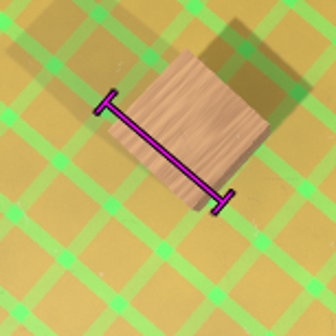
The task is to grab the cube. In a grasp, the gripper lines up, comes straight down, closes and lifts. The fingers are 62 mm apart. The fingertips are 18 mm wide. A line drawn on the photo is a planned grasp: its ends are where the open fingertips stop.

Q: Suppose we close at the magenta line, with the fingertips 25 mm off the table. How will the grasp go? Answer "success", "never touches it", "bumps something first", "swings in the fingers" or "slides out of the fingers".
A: success
